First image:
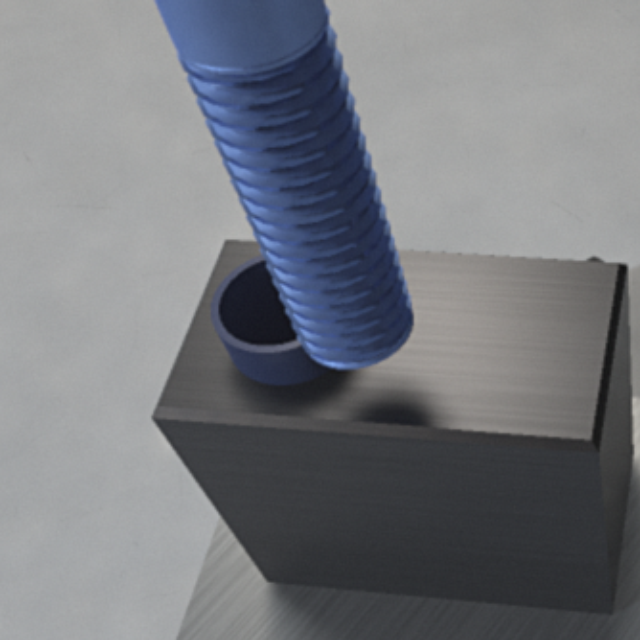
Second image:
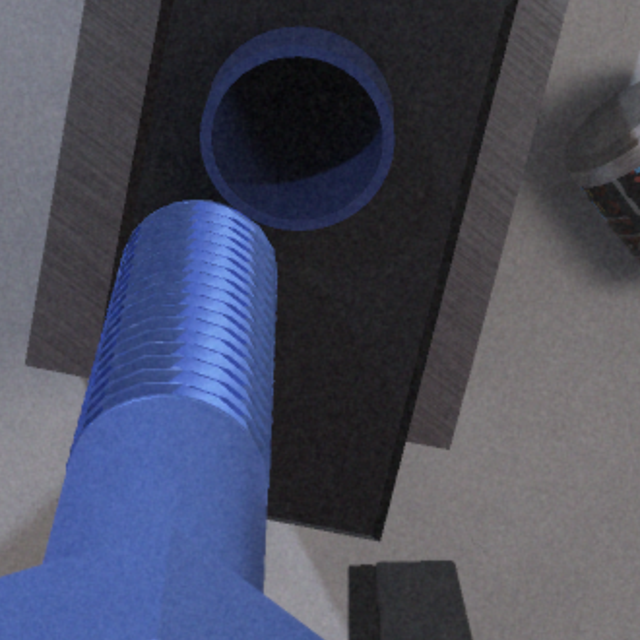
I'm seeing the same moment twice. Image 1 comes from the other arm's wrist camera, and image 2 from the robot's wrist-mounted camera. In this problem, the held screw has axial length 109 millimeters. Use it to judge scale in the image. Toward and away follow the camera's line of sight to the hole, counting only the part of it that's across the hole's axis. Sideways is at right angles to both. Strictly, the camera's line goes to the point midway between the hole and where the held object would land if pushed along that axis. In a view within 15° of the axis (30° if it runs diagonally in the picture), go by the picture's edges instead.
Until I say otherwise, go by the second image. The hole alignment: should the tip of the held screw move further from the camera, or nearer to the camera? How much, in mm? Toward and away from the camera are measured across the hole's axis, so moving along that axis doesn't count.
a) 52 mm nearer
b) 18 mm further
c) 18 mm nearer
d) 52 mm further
c

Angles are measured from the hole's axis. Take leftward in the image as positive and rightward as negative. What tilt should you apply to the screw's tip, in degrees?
-2°

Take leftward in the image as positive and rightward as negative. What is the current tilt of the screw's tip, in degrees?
2°

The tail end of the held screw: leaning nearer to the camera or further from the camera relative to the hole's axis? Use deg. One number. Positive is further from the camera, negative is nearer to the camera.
-1
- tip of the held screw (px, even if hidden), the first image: (358, 328)
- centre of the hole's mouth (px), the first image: (278, 299)
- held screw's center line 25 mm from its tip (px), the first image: (317, 212)
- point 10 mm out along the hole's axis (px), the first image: (259, 259)
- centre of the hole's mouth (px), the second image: (297, 139)
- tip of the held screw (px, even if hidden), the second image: (198, 270)
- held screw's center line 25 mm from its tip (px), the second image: (186, 354)
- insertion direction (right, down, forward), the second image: [0.02, -0.36, 0.93]
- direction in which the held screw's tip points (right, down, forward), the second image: [-0.02, -0.35, 0.93]
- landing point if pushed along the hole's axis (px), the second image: (201, 257)
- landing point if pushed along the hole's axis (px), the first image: (364, 344)

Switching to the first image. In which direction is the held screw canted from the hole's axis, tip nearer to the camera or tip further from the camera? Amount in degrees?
2 deg nearer

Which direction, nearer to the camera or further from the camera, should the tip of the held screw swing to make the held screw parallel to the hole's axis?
further
